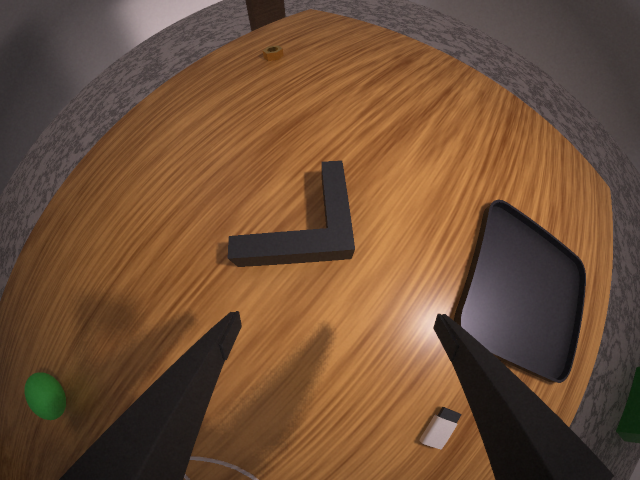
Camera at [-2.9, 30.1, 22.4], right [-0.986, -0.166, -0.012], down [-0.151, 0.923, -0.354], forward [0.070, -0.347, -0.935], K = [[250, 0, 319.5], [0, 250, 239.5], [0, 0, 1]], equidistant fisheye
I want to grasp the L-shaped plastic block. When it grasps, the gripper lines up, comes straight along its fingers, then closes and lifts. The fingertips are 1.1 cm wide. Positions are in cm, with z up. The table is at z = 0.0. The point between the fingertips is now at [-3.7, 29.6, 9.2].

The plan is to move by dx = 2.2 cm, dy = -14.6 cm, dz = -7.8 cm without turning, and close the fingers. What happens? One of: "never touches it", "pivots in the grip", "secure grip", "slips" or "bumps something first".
secure grip

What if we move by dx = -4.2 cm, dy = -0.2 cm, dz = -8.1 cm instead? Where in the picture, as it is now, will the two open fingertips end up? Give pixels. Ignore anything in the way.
[319, 330] and [438, 326]

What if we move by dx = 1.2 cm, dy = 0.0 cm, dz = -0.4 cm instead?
[224, 314] and [413, 319]

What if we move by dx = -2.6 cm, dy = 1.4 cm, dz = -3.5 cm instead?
[290, 350] and [444, 345]

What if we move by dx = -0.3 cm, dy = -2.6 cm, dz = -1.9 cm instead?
[263, 280] and [429, 282]

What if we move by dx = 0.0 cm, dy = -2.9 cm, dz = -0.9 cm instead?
[256, 272] and [431, 275]

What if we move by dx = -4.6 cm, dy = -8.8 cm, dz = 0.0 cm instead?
[347, 189] and [490, 199]

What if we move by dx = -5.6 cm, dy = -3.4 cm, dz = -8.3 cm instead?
[341, 297] and [452, 294]

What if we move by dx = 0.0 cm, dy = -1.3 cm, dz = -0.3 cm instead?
[247, 297] and [434, 299]
